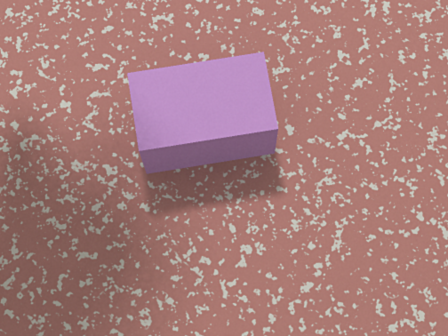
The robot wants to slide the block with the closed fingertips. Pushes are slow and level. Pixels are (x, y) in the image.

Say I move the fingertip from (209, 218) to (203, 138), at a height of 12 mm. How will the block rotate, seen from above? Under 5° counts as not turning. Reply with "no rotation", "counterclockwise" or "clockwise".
no rotation

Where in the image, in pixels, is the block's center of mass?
(203, 114)

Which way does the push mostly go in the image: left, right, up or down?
up
